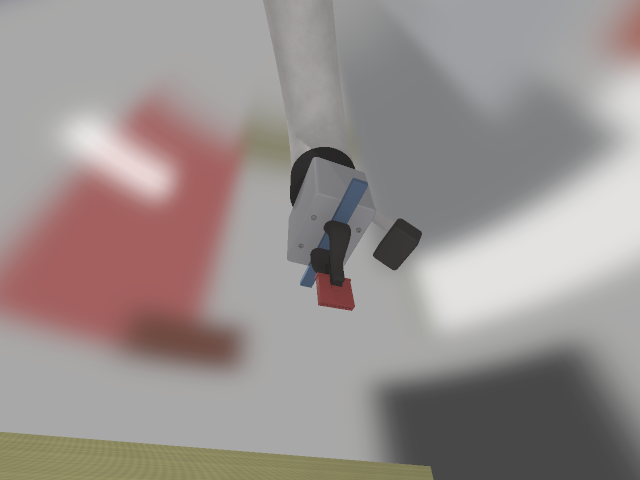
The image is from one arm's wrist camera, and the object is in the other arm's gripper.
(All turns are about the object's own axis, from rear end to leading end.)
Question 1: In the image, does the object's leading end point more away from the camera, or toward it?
toward
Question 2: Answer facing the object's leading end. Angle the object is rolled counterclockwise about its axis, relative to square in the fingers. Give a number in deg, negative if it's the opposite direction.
0
